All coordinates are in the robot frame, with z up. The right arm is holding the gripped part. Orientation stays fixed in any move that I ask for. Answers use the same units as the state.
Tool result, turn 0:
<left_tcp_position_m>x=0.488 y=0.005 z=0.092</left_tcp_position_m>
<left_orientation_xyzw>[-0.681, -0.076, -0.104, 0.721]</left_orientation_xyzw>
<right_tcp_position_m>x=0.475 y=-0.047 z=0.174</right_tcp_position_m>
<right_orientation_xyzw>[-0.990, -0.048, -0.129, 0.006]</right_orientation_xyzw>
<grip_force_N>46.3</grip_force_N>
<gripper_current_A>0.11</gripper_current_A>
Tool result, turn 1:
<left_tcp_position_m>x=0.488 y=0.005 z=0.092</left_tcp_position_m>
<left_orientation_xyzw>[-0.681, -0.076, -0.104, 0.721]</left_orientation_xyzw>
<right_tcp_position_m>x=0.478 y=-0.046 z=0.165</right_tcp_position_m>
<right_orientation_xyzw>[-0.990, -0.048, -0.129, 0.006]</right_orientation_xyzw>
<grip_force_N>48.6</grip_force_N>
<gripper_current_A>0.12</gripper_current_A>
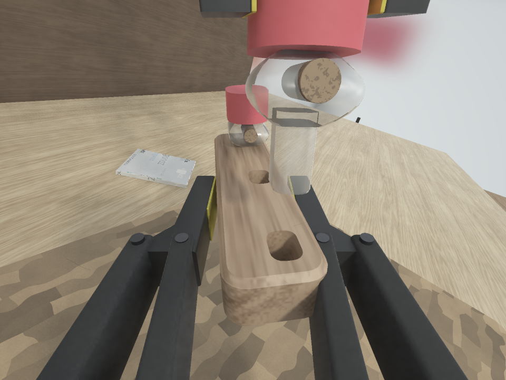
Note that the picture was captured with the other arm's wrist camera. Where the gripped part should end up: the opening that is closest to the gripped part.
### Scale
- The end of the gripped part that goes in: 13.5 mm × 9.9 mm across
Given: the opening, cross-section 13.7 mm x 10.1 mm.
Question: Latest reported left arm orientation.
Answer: [-0.681, -0.076, -0.104, 0.721]
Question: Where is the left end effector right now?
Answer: x=0.488 y=0.005 z=0.092
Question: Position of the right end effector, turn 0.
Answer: x=0.475 y=-0.047 z=0.174
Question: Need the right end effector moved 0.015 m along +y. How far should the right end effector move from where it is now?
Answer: x=0.000 y=0.015 z=0.000
